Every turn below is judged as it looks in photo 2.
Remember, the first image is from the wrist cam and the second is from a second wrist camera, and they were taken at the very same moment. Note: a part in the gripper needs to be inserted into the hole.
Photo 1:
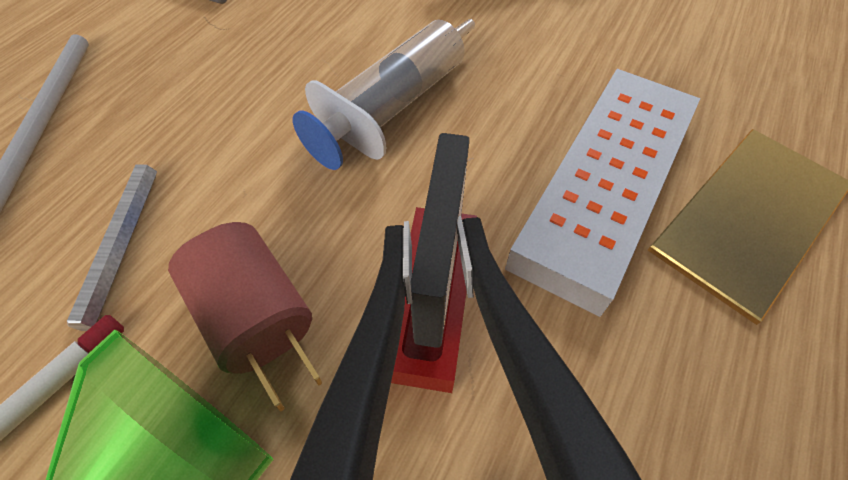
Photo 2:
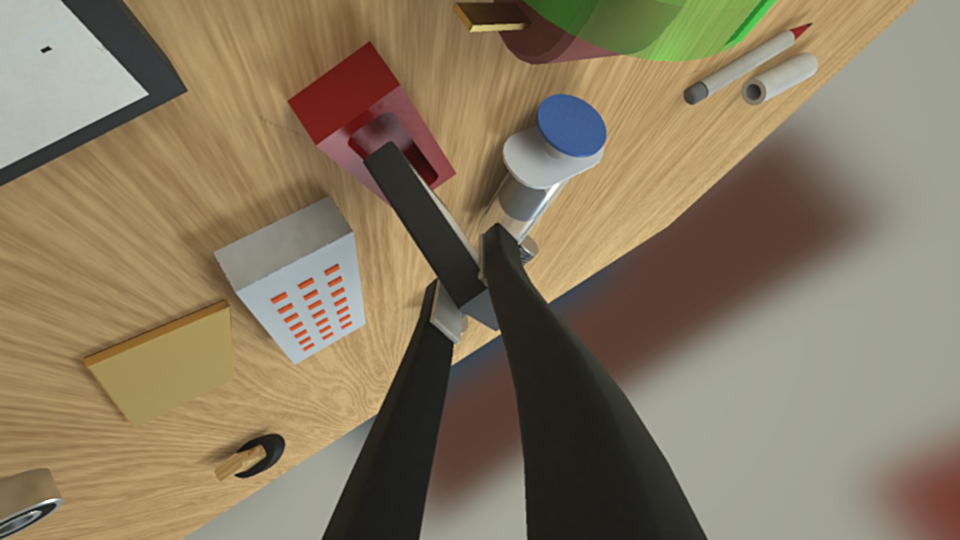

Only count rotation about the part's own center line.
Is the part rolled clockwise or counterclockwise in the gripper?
Clockwise
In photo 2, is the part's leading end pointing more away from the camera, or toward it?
Away
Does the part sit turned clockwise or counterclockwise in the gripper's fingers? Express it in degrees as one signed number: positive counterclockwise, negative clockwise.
-14
